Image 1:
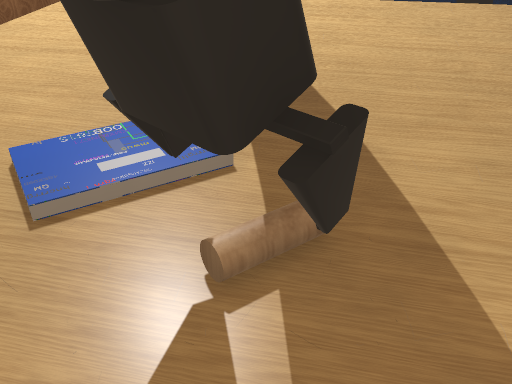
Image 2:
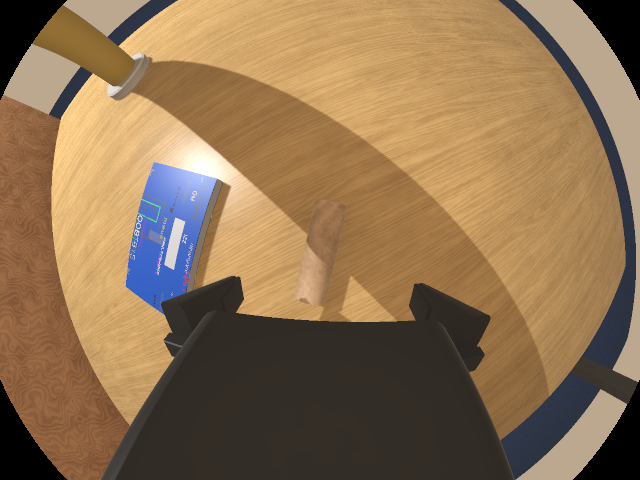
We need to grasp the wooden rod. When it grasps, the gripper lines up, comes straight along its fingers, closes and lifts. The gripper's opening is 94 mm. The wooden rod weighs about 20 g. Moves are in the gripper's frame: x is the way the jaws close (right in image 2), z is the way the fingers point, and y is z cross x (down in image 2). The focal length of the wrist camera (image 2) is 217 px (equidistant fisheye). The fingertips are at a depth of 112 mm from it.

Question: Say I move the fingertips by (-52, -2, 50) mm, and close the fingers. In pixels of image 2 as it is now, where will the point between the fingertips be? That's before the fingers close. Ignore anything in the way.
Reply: (260, 250)

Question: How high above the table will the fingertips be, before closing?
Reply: 12 mm

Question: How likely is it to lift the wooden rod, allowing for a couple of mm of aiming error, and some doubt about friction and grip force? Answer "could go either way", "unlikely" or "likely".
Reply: unlikely

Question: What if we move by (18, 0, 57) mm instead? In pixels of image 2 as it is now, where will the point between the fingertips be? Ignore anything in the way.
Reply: (352, 252)

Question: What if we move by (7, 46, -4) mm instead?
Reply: (334, 355)
